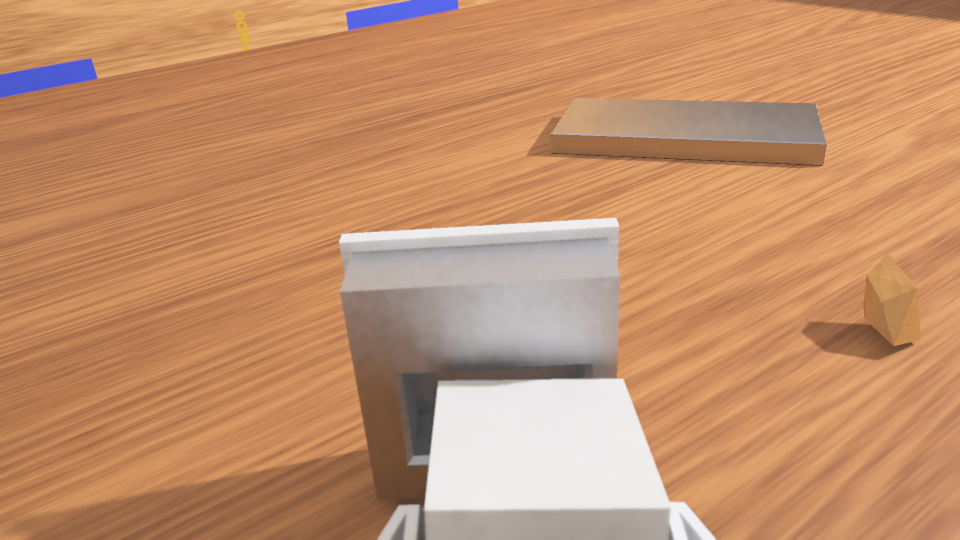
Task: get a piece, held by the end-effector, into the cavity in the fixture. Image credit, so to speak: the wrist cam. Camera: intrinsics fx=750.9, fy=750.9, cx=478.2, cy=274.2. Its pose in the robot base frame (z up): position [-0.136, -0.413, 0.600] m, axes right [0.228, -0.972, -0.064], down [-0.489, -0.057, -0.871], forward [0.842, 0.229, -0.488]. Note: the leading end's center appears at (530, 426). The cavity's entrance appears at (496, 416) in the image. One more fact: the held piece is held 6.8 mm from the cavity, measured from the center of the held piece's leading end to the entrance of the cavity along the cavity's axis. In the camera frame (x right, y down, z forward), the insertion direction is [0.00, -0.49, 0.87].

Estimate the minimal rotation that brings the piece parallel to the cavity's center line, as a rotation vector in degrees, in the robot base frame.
[2, -9, 0]

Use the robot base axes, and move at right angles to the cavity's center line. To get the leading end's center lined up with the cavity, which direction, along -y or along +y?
+y

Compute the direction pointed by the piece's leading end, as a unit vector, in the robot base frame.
[0.96, 0.23, -0.16]

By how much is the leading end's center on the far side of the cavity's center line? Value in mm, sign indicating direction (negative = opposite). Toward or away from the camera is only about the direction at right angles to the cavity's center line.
-2.1

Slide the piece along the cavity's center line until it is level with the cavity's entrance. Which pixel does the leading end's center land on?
(528, 407)

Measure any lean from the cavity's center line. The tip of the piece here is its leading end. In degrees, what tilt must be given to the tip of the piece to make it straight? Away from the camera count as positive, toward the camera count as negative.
-9°

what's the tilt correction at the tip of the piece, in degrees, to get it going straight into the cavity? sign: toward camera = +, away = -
+9°

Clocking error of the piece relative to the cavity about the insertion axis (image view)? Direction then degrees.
CW 3 deg

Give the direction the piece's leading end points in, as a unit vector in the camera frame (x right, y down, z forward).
[0.00, -0.35, 0.94]

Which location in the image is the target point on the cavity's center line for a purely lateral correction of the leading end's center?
(496, 435)

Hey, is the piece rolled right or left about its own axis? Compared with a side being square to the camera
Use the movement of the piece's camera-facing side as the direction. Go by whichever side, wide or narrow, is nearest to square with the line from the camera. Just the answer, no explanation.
right

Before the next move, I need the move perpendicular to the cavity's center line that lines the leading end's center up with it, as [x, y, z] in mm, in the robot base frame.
[-1.8, 7.8, -2.2]
